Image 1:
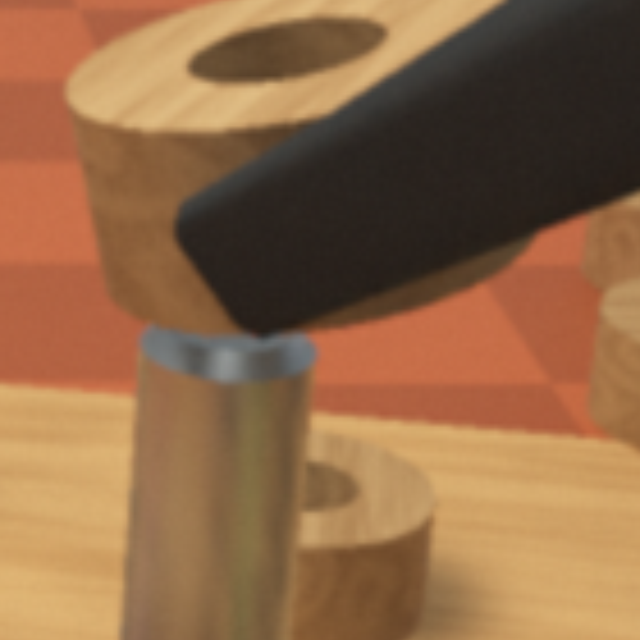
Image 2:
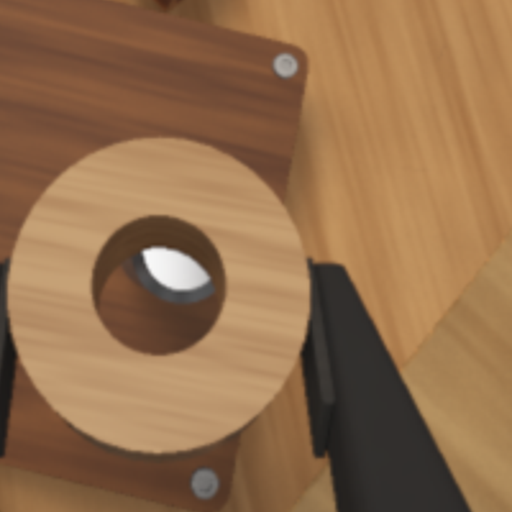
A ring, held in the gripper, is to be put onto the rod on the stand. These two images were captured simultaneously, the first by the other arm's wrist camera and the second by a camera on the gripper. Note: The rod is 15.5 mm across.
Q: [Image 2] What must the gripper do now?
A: Swing the ring's tail end 4° right and 13° toward the bottom of the picture, pivoting on its leading end. Shift the ring 4.3 mm right and 8.2 mm toward the top of the picture. Then guide it straight on.
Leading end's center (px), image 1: (320, 247)
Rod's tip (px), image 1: (229, 325)
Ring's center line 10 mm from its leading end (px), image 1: (300, 136)
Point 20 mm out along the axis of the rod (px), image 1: (247, 107)
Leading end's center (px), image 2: (158, 311)
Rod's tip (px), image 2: (183, 248)
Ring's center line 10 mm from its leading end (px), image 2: (158, 295)
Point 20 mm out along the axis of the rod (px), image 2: (197, 247)
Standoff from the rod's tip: 10.2 mm
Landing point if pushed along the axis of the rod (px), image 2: (154, 307)
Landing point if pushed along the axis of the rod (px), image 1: (309, 359)
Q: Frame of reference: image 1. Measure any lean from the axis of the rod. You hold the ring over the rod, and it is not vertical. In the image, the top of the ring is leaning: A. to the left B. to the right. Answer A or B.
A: A
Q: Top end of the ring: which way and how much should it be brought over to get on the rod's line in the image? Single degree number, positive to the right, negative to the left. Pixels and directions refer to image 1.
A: 14°
